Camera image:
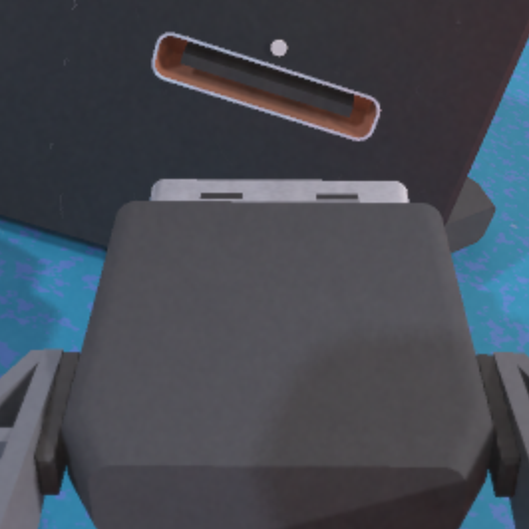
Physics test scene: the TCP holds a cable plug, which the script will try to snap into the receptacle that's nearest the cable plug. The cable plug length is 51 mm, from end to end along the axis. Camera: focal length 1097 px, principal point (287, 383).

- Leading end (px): (279, 199)
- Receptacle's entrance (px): (266, 87)
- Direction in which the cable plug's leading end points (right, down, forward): [0.00, -0.59, 0.80]
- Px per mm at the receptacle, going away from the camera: 7.4
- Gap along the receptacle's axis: 23.6 mm
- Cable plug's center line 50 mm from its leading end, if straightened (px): (228, 494)
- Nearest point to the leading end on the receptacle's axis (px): (248, 166)
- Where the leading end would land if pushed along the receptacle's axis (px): (293, 117)
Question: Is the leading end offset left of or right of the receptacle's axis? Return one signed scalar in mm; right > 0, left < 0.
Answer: +4.2
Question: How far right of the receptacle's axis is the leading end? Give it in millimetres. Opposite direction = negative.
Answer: +4.2
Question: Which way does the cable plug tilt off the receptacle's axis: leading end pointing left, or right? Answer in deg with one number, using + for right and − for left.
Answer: -4
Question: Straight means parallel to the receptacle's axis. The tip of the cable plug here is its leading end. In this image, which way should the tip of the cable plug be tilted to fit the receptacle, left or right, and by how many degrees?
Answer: Right, 4 degrees
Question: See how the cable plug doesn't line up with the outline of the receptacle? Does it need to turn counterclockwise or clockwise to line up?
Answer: clockwise
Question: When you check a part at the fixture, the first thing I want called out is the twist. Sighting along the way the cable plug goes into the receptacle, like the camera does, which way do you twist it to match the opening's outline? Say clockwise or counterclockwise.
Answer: clockwise
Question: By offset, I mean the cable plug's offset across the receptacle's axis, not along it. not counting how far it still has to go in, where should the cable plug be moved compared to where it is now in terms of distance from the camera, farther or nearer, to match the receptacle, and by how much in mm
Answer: nearer, 3.2 mm
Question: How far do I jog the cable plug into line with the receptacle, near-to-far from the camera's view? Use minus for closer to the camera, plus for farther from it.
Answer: -3.2 mm
